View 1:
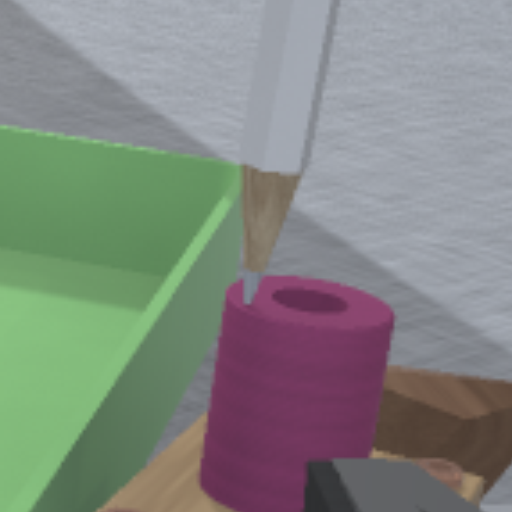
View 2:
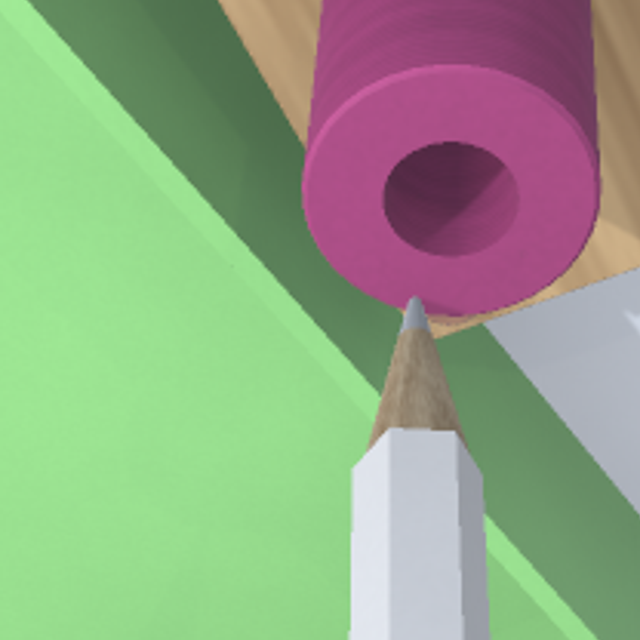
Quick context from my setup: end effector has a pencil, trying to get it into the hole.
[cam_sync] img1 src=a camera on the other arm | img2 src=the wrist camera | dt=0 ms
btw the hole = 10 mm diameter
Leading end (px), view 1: [247, 302]
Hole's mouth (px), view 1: [310, 300]
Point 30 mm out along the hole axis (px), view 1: [346, 78]
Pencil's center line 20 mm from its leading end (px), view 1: [274, 155]
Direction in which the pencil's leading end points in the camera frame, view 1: [-0.09, 0.94, 0.33]
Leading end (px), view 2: [415, 302]
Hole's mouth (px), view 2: [450, 200]
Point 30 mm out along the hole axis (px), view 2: [443, 484]
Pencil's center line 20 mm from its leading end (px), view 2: [417, 482]
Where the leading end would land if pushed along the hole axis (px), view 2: [415, 300]
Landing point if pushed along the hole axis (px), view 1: [247, 304]

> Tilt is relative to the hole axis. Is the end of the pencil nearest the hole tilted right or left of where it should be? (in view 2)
left

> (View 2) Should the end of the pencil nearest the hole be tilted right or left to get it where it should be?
right

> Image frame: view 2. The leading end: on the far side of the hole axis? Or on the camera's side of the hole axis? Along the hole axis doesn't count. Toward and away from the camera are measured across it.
Far side

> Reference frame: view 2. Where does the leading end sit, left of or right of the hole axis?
Left

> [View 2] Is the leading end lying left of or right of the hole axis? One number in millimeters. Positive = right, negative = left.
-2
